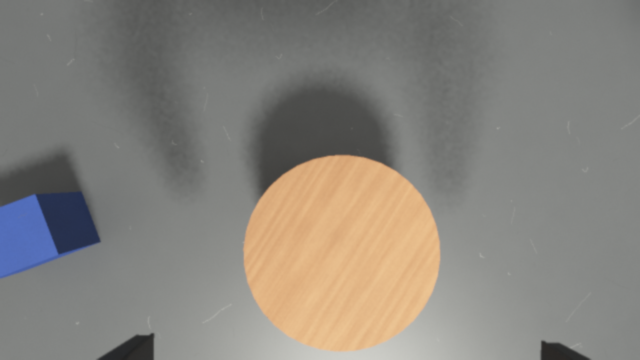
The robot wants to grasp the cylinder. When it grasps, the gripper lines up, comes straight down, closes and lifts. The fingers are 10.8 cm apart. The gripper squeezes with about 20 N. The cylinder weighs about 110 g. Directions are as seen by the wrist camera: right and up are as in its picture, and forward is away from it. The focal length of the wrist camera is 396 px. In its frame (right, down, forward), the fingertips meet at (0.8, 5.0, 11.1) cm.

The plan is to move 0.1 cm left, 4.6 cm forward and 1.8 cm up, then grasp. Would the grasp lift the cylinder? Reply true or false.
true
